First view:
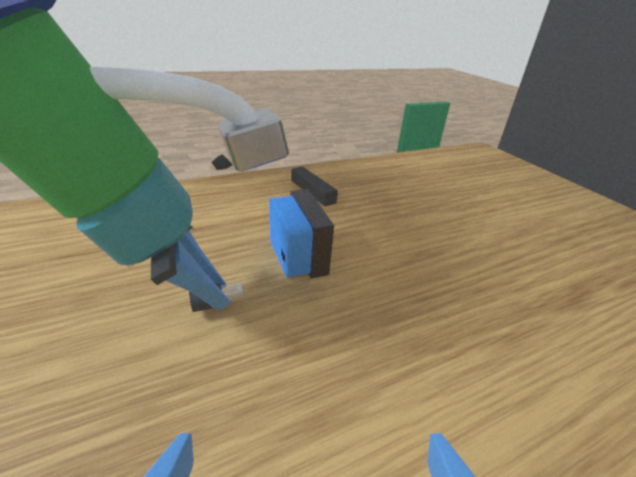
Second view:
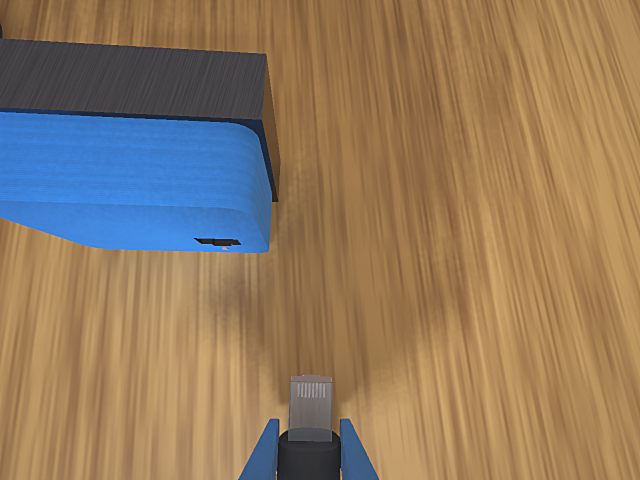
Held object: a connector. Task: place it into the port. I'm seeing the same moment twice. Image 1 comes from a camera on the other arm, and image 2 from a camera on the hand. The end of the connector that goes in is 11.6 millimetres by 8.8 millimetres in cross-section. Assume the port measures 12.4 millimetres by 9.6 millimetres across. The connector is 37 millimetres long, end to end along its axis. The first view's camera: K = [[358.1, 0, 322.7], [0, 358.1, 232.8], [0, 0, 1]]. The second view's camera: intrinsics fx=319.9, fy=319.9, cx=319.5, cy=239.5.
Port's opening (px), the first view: (283, 254)
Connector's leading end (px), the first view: (242, 289)
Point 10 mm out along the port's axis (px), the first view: (271, 257)
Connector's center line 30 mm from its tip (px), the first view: (200, 299)
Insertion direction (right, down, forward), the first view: [0.93, -0.15, 0.33]
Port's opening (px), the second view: (218, 241)
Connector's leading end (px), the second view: (311, 378)
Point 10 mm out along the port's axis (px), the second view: (215, 275)
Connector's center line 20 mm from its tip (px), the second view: (309, 457)
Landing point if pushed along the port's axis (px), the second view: (314, 246)
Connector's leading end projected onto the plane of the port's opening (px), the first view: (293, 279)

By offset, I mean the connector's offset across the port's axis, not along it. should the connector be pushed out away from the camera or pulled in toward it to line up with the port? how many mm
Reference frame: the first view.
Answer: pushed out away from the camera, 19.9 mm

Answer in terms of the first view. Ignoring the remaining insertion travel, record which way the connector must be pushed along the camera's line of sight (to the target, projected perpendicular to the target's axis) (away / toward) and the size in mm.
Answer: Away, 19.9 mm
